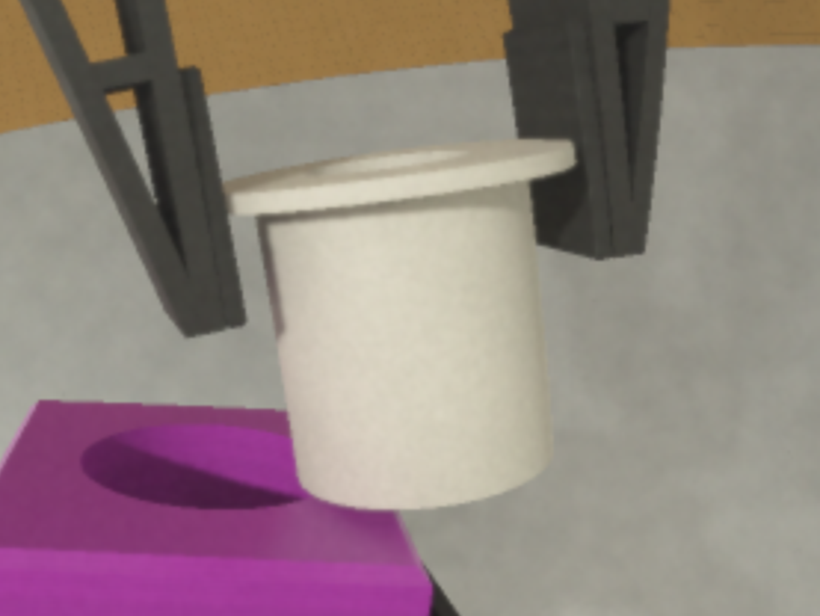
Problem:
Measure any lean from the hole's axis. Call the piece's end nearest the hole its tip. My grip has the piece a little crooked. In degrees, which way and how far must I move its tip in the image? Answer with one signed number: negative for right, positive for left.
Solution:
13°
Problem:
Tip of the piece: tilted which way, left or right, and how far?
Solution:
13° to the right
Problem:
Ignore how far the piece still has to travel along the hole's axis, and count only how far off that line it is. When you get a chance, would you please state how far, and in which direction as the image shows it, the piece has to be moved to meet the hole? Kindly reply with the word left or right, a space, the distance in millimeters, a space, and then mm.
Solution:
left 24.6 mm
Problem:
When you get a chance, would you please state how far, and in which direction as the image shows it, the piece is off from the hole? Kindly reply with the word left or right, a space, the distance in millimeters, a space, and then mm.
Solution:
right 24.6 mm
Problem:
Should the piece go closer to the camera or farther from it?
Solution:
Farther
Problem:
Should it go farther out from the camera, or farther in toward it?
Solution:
Farther out from the camera, 1.6 mm.
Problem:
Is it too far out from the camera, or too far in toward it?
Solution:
Too far in toward the camera, 1.6 mm.
